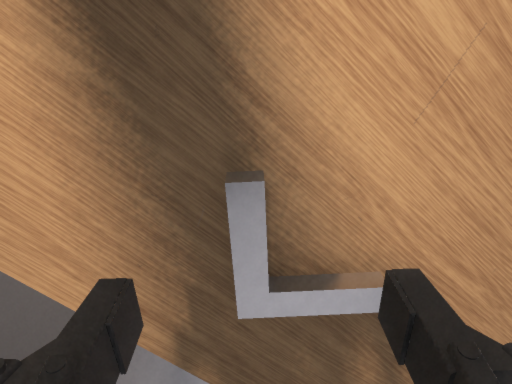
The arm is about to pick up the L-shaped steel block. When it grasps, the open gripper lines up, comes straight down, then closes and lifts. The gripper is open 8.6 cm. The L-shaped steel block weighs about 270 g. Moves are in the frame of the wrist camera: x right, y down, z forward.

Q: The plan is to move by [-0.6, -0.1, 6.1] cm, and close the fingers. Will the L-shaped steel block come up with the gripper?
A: Yes

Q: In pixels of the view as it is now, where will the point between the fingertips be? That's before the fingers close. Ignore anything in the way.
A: [248, 260]

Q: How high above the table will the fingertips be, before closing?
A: 0.7 cm

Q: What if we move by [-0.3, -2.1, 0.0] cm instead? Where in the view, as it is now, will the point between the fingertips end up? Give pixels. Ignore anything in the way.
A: [250, 239]

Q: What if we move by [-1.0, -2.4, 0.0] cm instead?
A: [231, 229]

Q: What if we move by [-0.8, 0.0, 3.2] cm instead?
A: [242, 275]

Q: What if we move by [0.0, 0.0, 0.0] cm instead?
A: [259, 299]
